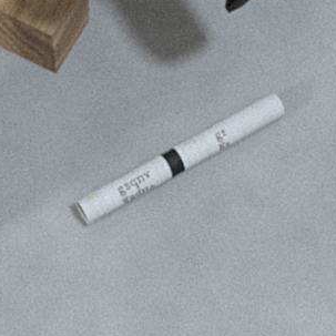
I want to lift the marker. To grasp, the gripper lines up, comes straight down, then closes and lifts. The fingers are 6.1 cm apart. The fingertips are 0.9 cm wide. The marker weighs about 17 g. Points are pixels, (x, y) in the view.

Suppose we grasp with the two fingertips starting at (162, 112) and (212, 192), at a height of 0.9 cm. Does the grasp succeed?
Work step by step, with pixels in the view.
Way in: clear.
The fingers overlap it by 0.8 cm from their tips.
Width at the pads: 1.5 cm
Once gripped, the pads press on it about 5° from head-on.
Weight: about 17 g
Center of mass: (181, 157), 0.5 cm horizontally from the middle of where it's gripped
The pads can hold that.
Answer: Yes.
